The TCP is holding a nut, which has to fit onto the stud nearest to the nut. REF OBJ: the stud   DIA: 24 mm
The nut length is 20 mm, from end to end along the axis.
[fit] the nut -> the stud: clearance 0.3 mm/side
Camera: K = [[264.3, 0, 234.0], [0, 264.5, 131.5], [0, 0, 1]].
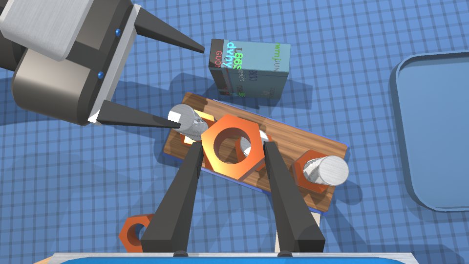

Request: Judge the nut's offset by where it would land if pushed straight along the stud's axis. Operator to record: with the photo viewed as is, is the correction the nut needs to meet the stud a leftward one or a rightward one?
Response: Rightward
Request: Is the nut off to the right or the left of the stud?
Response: It's off to the left.
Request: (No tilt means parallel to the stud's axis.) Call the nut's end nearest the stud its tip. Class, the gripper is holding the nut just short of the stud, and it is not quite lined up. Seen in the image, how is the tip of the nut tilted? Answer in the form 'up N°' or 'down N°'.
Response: down 7°
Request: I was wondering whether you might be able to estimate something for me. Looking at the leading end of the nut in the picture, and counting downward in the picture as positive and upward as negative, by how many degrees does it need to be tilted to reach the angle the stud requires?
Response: -7°
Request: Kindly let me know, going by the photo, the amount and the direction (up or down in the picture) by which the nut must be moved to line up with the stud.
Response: Up, 8.7 mm
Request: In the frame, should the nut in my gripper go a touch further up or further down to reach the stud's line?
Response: up
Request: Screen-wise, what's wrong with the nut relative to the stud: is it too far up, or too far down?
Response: It's too far down on the screen.
